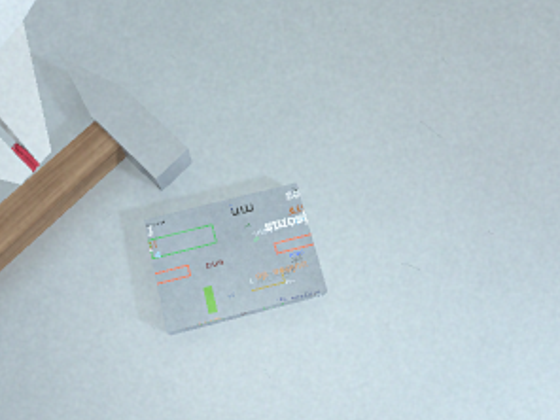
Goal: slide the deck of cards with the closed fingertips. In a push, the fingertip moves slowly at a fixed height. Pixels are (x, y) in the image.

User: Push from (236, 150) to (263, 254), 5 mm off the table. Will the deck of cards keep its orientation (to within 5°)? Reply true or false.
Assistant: false
